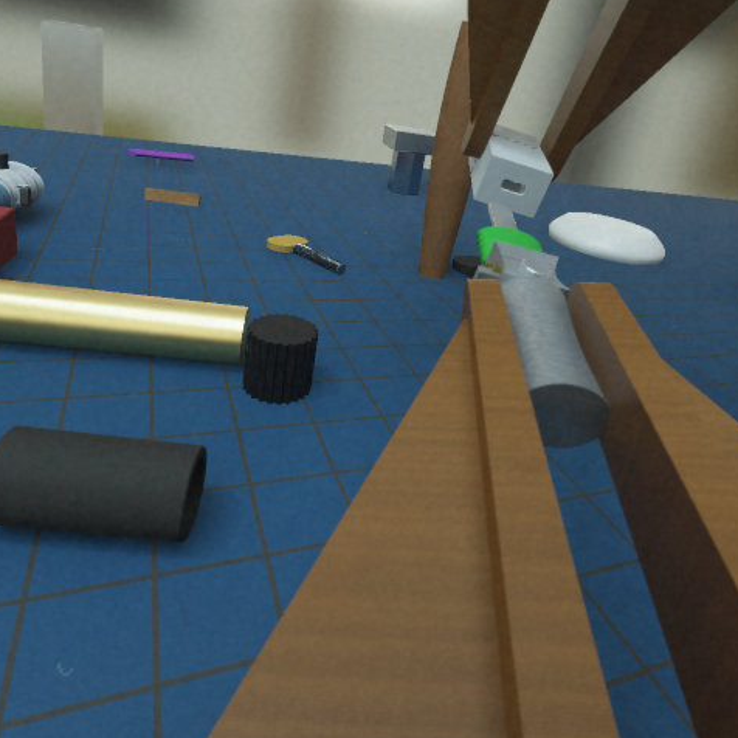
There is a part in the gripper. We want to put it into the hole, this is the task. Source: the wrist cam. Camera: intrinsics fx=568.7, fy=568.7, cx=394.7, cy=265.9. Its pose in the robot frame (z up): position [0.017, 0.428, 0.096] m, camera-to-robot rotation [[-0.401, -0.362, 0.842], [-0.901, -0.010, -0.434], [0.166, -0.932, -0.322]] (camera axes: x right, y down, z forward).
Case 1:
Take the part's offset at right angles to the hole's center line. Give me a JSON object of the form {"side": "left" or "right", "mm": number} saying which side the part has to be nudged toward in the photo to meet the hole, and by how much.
{"side": "right", "mm": 4}
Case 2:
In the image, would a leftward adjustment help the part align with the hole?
No
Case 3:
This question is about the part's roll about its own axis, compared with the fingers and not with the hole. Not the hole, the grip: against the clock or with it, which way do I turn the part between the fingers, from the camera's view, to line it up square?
against
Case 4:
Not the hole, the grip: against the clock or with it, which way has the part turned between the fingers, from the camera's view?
with
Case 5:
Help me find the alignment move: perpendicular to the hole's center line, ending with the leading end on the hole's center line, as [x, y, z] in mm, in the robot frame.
[-2.0, -3.8, 0.5]
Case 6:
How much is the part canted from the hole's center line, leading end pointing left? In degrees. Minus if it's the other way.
1
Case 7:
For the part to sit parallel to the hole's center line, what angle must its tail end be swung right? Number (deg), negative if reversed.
-1
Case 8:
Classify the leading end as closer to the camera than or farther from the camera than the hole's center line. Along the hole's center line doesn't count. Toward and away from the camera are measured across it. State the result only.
Closer
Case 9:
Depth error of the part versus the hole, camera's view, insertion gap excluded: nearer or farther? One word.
nearer
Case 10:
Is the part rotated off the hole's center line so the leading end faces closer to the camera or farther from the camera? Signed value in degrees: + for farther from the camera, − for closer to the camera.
-1
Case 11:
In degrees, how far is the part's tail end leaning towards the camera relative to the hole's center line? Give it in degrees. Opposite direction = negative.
-1
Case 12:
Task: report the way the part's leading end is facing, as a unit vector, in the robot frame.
[0.89, -0.40, 0.20]
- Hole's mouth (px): [513, 187]
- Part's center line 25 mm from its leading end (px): [516, 268]
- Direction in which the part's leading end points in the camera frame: [0.04, -0.50, 0.86]
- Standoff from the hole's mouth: 12 mm
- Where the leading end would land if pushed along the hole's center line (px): [494, 186]
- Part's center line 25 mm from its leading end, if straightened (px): [512, 267]
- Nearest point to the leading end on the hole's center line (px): [519, 209]
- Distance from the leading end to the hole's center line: 4 mm
